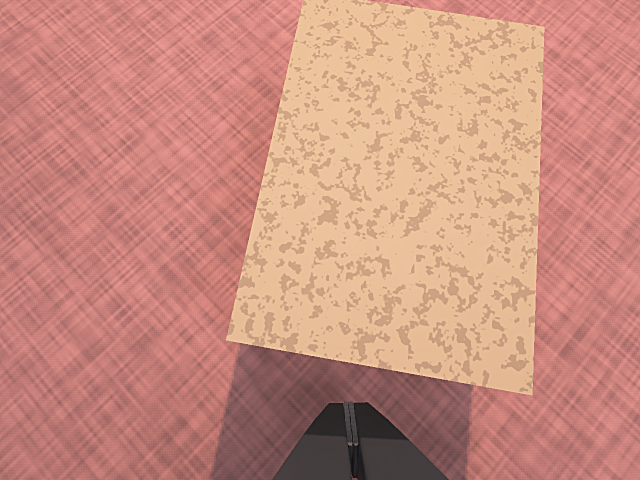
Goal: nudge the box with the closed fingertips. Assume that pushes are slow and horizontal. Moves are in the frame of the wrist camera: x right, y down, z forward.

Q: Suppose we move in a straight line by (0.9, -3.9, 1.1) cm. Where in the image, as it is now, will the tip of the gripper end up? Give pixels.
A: (370, 289)

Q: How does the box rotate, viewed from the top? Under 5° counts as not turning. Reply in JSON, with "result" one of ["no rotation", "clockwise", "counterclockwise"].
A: {"result": "no rotation"}
